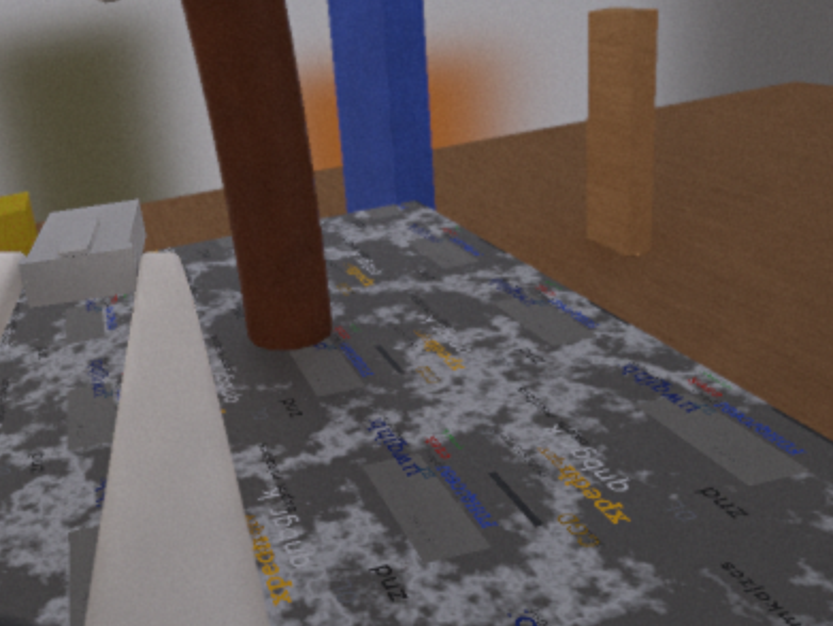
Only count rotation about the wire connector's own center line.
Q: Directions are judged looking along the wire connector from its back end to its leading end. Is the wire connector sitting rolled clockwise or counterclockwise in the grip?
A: Counterclockwise
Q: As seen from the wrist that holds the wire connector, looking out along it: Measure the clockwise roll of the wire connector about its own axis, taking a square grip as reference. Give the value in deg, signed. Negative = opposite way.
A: -10
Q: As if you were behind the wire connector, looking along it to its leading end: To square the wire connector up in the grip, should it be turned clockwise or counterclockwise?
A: Clockwise
